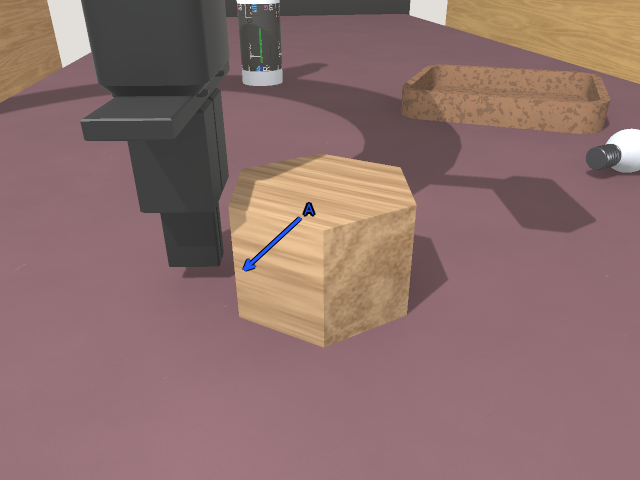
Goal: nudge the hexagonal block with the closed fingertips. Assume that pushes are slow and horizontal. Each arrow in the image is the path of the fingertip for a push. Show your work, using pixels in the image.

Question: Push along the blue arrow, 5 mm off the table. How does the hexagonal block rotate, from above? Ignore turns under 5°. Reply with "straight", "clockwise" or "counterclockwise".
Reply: Center of mass: [322, 240]
Path: [299, 218] to [245, 268]
Looking along the push, its line passes 32 mm right of the center of mass.
Pushing on the right turns it counterclockwise.
Answer: counterclockwise
